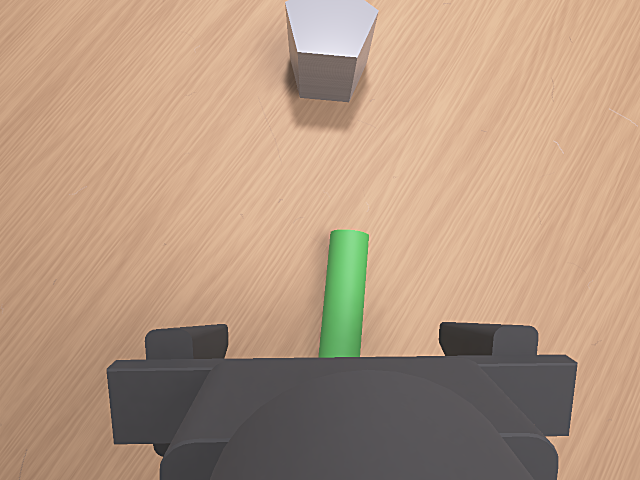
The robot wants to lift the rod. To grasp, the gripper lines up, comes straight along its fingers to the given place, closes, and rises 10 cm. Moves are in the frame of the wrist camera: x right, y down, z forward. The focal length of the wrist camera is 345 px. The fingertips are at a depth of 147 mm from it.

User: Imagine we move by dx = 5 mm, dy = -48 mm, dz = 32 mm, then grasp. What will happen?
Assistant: The fingers miss it, and close on air.

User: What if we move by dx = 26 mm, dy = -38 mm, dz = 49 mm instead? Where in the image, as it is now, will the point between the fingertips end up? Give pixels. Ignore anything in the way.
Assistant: (376, 243)

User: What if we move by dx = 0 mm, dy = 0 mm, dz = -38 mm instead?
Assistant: (339, 366)
